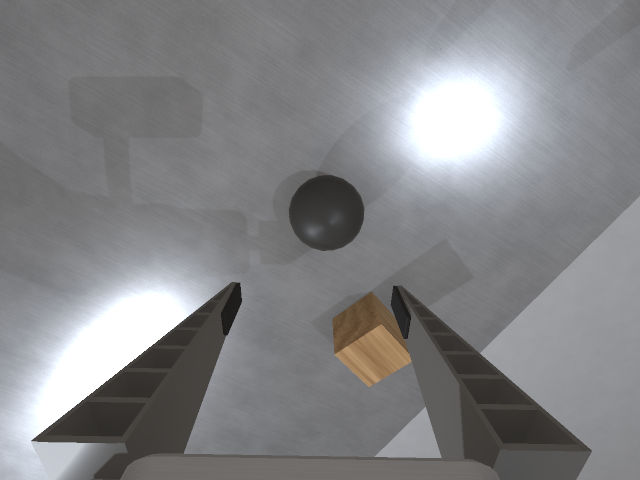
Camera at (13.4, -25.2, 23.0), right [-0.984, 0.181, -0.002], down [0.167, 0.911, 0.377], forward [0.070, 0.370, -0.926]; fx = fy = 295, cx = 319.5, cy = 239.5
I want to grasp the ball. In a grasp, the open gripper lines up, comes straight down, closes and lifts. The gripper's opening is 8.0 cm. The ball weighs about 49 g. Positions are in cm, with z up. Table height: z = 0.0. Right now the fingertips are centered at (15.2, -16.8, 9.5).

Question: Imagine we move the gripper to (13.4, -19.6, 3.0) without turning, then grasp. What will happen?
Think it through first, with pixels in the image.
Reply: Open fingertips: (278, 204) and (392, 207)
Their height above the table: 3.0 cm
Way in: clear.
The fingers overlap it by 2.3 cm from their tips.
Width at the pads: 5.2 cm
Once gripped, the pads press on it about 10° from head-on.
Weight: about 49 g
Center of mass: (326, 213), 0.7 cm horizontally from the middle of where it's gripped
The pads can hold that.
Answer: It's held firmly, and lifts cleanly.

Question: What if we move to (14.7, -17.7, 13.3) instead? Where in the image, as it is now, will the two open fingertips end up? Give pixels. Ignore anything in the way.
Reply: (224, 322) and (422, 326)

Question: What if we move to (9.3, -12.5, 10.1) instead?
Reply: (363, 347) and (507, 350)
